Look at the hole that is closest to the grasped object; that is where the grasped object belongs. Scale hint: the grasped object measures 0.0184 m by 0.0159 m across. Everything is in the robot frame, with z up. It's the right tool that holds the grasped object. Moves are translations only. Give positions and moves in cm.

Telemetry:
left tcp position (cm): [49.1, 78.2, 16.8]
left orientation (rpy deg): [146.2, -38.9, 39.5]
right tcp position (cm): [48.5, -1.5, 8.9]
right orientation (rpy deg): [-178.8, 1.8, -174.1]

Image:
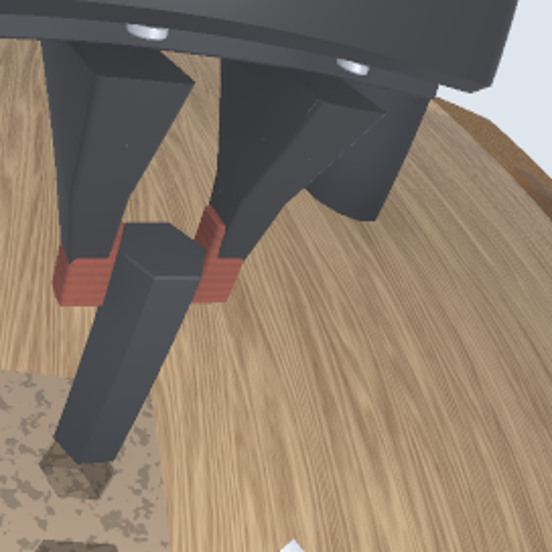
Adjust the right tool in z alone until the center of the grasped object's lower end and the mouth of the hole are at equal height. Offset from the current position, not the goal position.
[0.0, 0.0, -1.0]

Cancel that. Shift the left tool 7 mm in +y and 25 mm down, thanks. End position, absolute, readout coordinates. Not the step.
[49.1, 78.9, 14.3]

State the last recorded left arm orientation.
[146.2, -38.9, 39.5]
